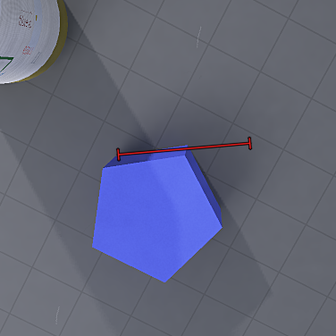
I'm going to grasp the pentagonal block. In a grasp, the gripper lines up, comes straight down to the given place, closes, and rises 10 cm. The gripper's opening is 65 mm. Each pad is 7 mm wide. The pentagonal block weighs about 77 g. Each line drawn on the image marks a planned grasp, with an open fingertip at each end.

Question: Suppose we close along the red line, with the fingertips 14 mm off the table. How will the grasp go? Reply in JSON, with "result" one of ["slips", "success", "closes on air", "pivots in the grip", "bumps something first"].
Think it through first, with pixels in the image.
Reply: Open fingertips: [118, 154] and [249, 143]
Way in: a finger hits the pentagonal block at [109, 170].
Answer: {"result": "bumps something first"}
